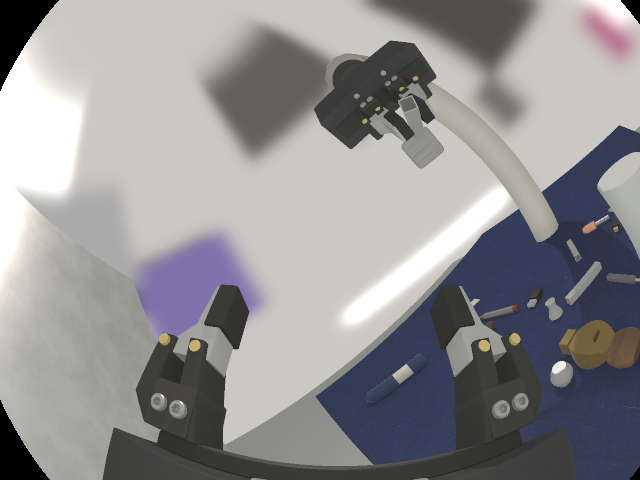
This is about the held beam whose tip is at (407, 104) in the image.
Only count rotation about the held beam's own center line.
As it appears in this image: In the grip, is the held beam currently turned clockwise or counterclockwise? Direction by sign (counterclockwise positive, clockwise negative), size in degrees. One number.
-19

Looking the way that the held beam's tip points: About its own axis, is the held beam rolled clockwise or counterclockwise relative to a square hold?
counterclockwise

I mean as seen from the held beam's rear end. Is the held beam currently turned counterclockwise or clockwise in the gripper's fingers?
counterclockwise

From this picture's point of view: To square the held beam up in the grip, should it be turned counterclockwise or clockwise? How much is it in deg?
19° counterclockwise
